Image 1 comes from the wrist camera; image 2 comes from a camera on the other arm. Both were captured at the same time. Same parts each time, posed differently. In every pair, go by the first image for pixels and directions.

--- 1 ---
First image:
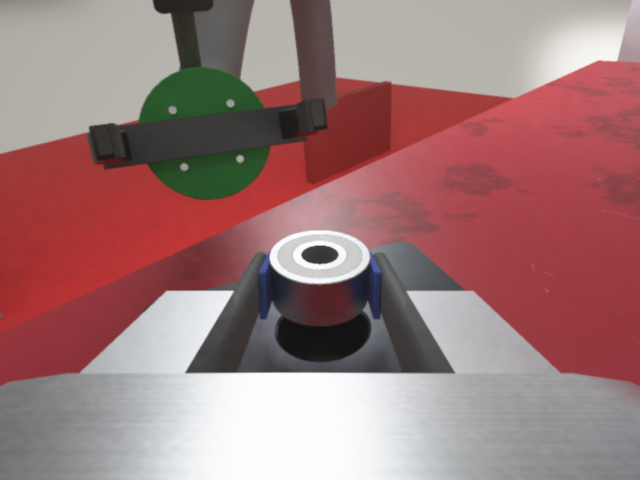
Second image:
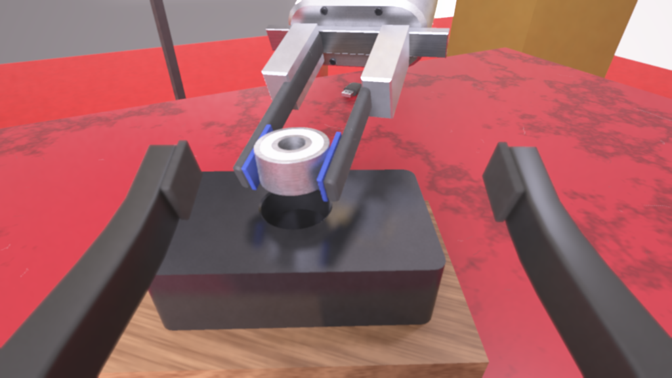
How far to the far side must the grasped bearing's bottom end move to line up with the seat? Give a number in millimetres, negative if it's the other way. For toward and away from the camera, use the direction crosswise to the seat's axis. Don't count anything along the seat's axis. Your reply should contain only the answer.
2

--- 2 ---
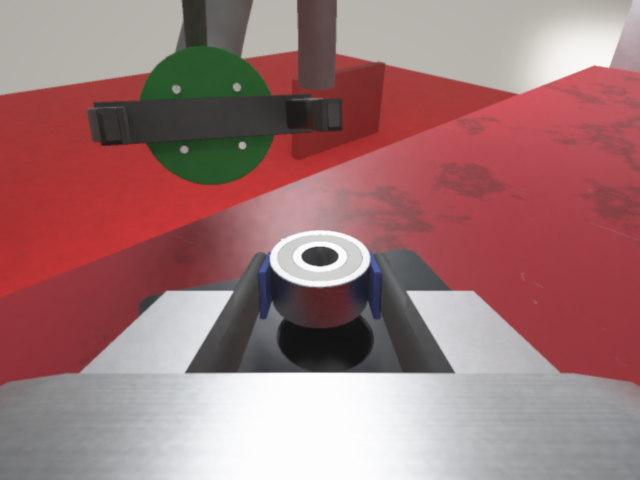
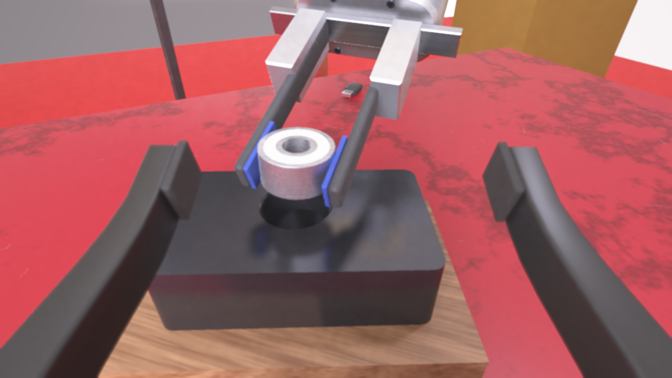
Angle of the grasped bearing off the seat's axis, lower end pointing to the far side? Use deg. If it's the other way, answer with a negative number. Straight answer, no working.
-1
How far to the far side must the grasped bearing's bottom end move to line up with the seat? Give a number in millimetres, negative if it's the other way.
-1

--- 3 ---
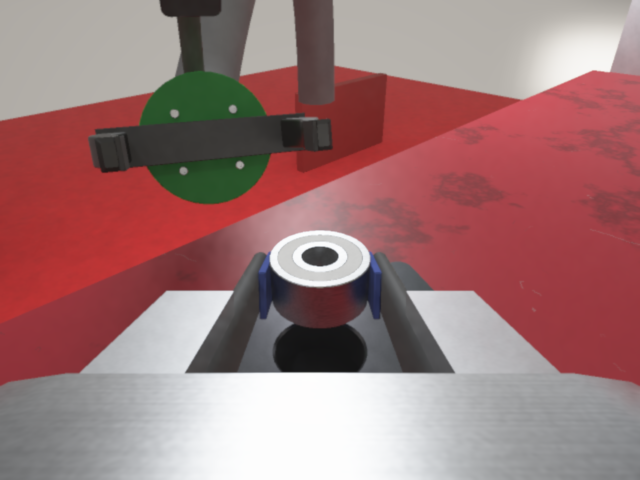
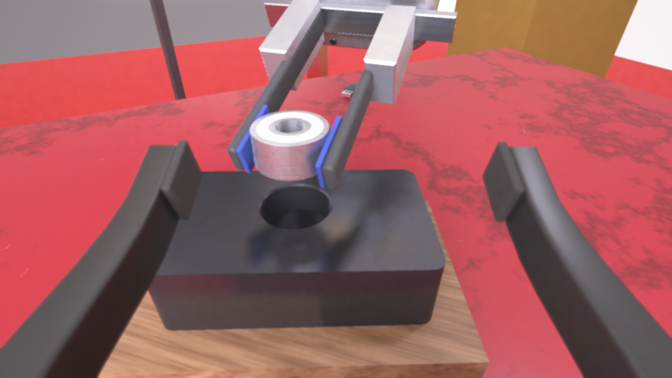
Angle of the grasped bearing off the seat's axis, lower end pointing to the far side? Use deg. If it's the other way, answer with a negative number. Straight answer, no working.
0
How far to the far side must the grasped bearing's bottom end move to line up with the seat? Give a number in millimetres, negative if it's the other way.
0
